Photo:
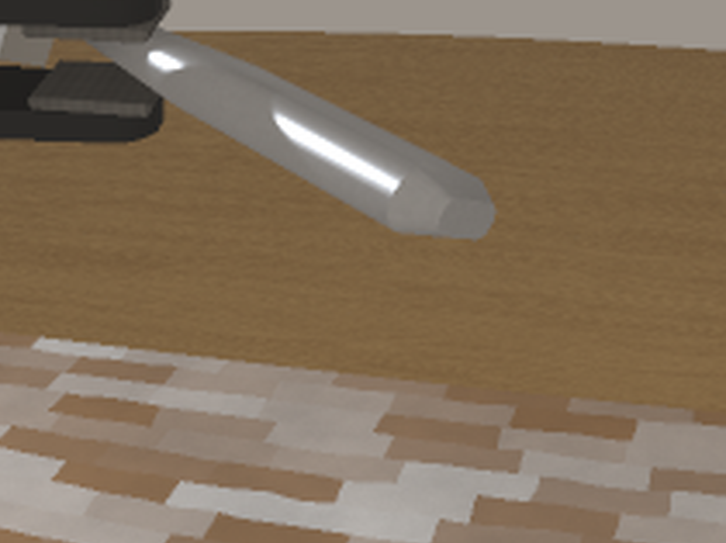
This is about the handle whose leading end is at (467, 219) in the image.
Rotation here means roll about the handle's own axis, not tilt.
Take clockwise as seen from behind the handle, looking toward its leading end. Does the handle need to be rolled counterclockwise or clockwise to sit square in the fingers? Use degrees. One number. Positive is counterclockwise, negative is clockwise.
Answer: -24
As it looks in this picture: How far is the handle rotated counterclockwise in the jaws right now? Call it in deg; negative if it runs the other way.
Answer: -24
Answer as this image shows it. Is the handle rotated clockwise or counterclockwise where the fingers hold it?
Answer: Clockwise
